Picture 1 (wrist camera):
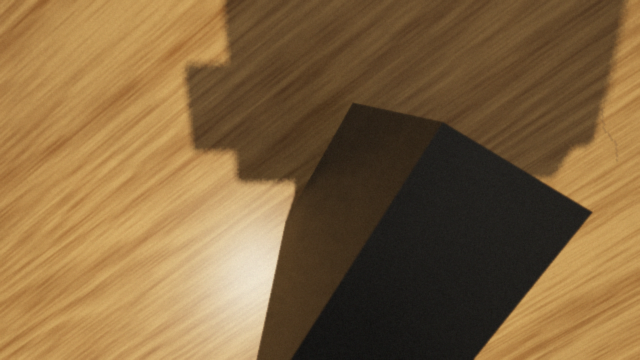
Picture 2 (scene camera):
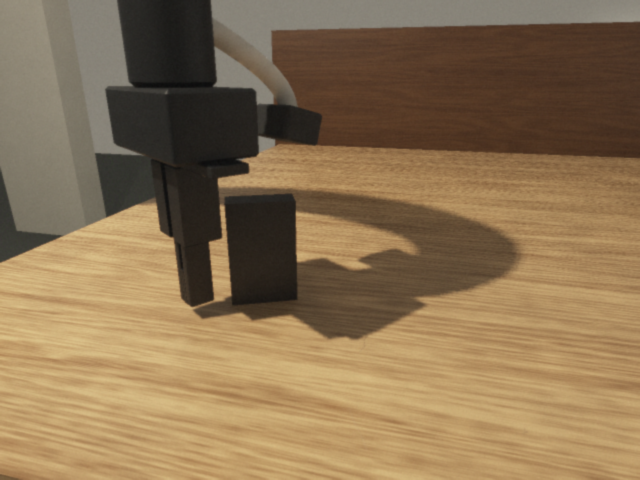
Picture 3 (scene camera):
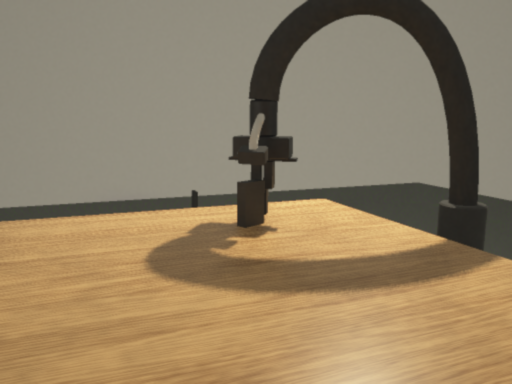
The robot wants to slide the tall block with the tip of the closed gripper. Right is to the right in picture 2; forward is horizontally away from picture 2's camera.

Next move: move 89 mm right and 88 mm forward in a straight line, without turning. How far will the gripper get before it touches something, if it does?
About 10 mm
